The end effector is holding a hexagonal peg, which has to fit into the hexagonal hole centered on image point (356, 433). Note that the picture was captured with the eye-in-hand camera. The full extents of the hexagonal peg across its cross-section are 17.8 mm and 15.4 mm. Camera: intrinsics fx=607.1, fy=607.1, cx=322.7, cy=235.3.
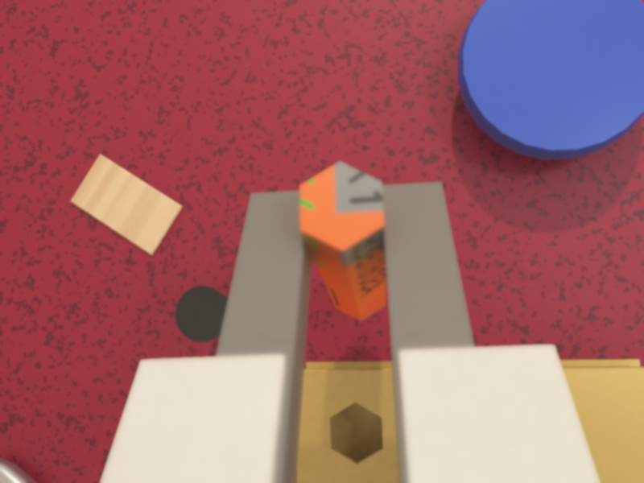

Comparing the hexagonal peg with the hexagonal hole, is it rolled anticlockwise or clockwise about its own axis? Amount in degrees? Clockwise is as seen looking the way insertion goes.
Anticlockwise, 2°
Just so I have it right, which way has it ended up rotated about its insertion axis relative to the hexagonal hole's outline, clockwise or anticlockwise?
Anticlockwise
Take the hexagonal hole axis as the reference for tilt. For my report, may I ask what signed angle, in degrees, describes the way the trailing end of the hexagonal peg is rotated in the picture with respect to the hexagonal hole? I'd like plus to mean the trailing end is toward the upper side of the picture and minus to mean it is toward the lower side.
+11°
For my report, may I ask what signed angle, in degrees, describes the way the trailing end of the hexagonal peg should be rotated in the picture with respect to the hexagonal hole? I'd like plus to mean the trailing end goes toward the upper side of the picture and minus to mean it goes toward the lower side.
-11°
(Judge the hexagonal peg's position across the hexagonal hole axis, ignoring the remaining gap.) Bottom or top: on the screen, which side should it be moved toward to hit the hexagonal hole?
bottom
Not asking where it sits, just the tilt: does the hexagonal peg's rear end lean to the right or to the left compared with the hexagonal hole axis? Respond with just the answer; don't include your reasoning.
Right
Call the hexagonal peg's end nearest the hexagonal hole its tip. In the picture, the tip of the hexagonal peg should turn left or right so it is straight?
right
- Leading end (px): (360, 292)
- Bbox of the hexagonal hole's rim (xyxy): [330, 404, 382, 462]
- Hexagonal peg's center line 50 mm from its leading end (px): (350, 245)
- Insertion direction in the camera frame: [0.14, 0.10, 0.98]
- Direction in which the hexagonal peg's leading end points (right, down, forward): [0.10, 0.30, 0.95]
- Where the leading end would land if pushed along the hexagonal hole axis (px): (360, 292)
